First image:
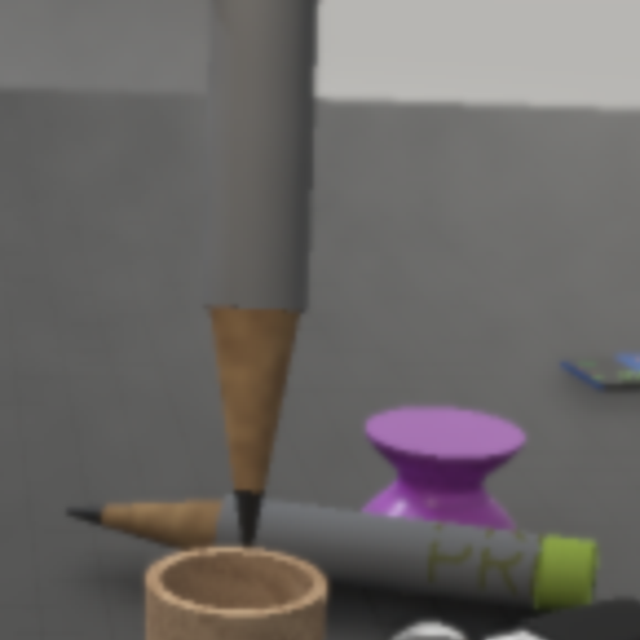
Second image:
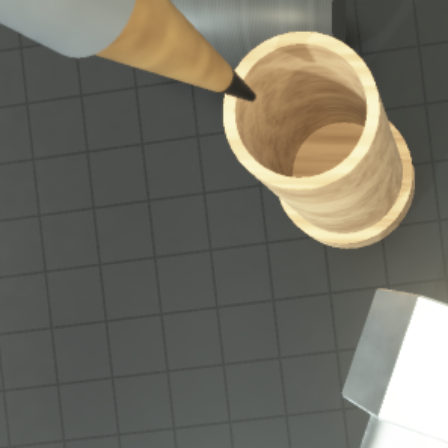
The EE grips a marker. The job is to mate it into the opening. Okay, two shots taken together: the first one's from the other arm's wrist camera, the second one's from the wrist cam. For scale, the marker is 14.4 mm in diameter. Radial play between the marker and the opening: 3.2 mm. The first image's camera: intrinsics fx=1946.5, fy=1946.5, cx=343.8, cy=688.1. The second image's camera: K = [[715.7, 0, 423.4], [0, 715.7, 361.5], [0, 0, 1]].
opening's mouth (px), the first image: (236, 580)
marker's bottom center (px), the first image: (247, 548)
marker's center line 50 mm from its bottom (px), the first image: (259, 176)
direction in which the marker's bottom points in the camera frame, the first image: [-0.04, 0.99, 0.17]
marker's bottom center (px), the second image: (252, 97)
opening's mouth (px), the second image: (300, 110)
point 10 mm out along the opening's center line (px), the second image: (283, 85)
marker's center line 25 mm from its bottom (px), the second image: (134, 22)
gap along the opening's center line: 1.9 mm
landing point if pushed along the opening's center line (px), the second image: (255, 101)
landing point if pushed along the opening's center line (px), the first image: (247, 561)
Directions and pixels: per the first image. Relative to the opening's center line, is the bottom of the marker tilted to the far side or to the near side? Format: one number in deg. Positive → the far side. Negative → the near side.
-16
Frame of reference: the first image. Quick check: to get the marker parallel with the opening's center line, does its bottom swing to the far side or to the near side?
far side
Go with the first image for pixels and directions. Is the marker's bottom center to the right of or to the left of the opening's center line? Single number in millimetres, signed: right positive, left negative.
1.4
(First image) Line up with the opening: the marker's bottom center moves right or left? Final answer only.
left
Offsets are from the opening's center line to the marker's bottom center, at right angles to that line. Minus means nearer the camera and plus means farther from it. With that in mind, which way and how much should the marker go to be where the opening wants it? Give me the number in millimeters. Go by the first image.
-7.1 mm
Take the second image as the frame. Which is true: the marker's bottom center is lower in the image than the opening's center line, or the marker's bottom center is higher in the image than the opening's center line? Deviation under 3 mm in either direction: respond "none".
none
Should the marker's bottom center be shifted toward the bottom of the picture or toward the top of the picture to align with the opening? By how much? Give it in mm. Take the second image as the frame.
down, 1.6 mm
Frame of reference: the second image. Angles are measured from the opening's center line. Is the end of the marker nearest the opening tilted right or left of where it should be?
right
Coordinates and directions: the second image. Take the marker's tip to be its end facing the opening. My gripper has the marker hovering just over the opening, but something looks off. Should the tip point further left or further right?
Further left.
